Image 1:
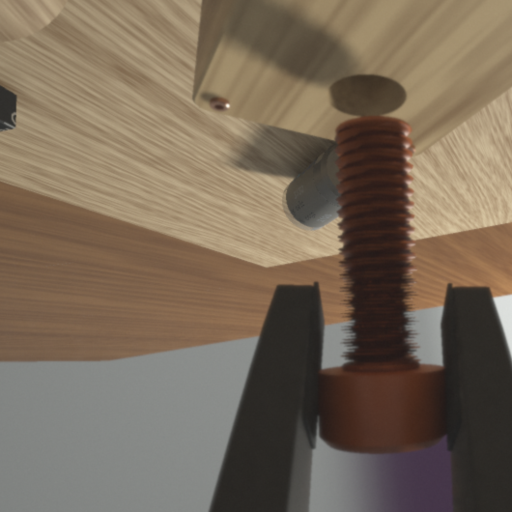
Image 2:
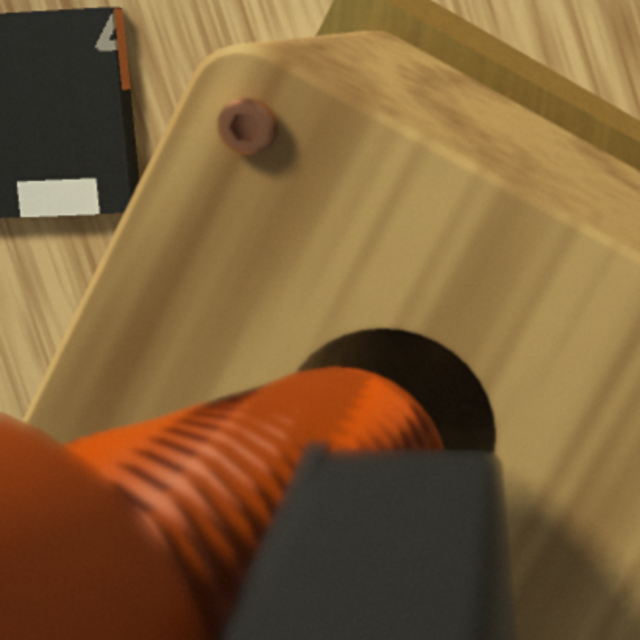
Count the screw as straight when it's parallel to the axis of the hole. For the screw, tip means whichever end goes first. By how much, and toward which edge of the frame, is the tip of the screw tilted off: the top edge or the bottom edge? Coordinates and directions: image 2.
10.3° toward the bottom edge

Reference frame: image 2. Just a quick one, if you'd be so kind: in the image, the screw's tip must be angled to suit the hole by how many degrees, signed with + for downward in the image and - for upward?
-10.3°

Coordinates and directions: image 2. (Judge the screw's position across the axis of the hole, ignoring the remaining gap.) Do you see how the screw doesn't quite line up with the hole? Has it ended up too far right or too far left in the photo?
It's ended up too far left.

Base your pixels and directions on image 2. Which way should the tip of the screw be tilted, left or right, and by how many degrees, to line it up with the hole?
Left, 1.6 degrees

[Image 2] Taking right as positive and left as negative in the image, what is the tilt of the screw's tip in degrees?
1.6°
